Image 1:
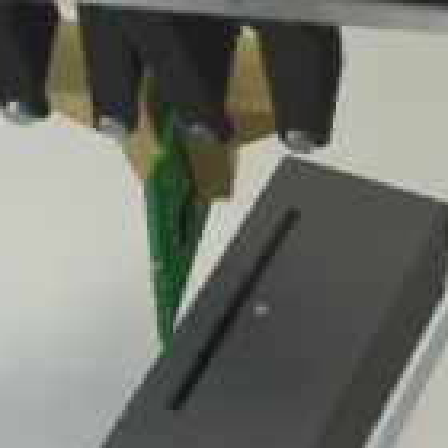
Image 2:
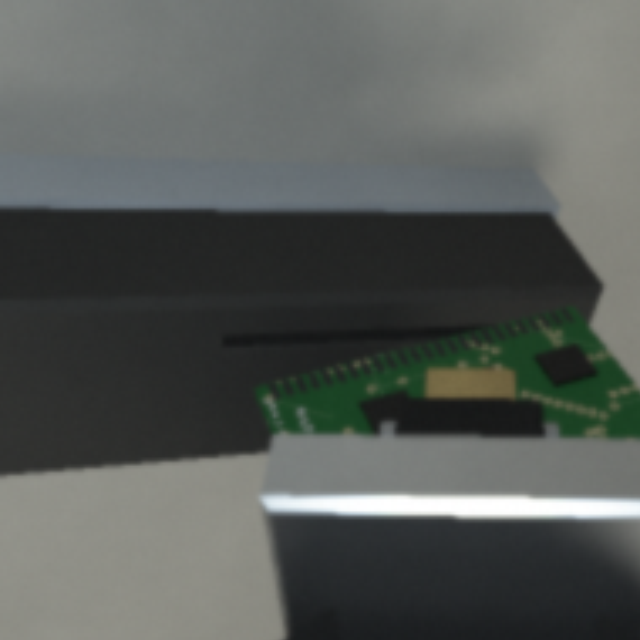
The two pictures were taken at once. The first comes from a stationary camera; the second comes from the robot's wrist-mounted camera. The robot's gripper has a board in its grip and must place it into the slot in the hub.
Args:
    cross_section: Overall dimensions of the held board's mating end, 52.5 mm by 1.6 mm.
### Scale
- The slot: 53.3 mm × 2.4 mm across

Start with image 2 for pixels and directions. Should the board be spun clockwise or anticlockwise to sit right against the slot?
clockwise
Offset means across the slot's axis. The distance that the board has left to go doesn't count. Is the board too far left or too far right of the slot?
right
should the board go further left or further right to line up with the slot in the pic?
further left
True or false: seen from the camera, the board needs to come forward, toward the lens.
False
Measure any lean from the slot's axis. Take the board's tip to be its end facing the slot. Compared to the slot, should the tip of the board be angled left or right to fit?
Right.
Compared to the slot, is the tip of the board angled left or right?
Left.
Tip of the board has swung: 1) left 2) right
1
